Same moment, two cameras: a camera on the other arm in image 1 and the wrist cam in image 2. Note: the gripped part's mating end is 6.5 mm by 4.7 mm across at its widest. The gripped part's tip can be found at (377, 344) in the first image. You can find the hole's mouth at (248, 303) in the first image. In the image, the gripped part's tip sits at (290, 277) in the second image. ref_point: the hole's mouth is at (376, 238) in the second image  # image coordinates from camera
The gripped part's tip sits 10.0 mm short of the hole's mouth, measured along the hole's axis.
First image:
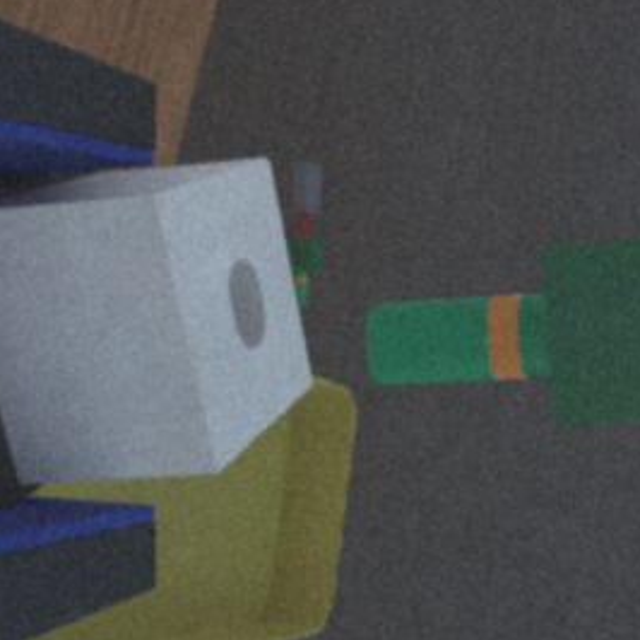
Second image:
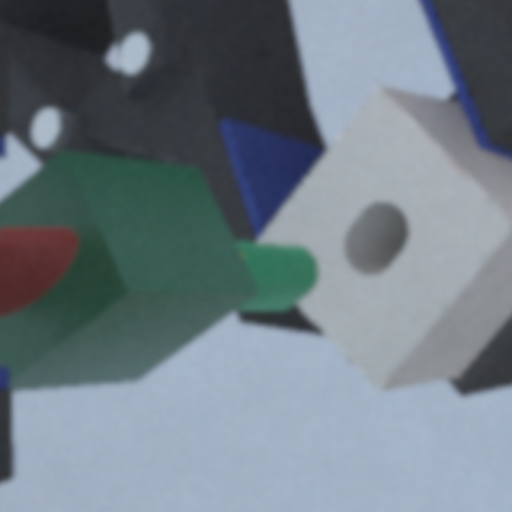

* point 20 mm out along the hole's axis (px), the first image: (488, 284)
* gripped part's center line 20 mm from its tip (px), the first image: (619, 330)
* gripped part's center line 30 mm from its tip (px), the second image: (19, 272)
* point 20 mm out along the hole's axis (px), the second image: (246, 236)
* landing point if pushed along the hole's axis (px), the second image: (351, 275)
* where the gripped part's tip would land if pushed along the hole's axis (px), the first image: (260, 352)
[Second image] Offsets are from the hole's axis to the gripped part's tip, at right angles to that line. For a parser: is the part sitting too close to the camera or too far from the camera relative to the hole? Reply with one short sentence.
It is too far from the camera.
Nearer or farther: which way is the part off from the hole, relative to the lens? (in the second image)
Farther
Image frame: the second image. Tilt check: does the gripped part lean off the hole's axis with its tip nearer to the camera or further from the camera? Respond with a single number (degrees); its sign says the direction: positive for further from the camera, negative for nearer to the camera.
-2
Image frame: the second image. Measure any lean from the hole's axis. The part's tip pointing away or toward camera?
toward
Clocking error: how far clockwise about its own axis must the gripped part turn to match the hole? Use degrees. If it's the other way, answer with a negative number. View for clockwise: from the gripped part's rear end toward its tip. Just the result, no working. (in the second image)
-16
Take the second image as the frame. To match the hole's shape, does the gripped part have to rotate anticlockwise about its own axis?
yes
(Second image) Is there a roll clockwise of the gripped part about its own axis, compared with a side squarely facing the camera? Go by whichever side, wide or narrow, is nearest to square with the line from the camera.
no
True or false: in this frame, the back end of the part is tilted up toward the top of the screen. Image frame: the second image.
True
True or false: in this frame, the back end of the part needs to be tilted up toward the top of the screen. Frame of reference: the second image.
False
